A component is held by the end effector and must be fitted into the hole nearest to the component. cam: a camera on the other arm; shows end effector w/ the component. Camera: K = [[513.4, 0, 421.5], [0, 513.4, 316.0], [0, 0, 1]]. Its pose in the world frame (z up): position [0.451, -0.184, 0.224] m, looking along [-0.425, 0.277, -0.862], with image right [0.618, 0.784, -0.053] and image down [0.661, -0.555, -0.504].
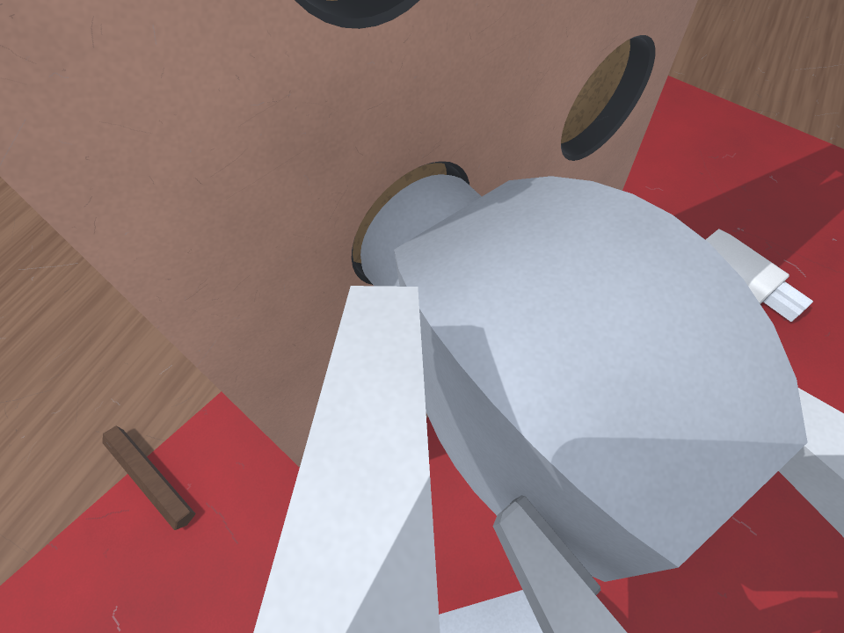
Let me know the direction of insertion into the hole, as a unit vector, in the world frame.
[-1.00, 0.00, 0.00]
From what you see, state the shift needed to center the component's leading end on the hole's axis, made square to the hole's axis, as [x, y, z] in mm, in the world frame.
[0.0, 0.1, 0.0]
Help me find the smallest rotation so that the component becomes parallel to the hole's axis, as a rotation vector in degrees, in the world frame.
[0, -1, 2]
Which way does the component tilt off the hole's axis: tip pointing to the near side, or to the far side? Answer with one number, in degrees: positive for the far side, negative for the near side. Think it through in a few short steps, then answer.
If it were straight, the component would be seen about 58° from end-on
It's seen about 57° from end-on
Its back end leans 58 - 57 = 1° to the near side, so its tip points to the far side
So: +1
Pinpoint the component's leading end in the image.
(415, 230)
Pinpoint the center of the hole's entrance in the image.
(413, 227)
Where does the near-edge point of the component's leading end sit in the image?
(386, 202)
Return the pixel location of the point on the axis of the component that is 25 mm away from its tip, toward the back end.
(483, 302)
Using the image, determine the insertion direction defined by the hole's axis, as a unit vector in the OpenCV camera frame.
[-0.62, -0.66, 0.42]
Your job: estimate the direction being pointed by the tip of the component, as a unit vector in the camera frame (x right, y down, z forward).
[-0.59, -0.69, 0.43]
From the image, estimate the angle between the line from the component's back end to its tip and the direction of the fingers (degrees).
6
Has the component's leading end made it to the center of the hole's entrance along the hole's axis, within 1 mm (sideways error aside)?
Yes
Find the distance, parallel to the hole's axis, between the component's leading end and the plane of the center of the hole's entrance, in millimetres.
0.8 mm
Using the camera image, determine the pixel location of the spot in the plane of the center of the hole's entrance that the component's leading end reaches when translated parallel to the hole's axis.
(413, 228)
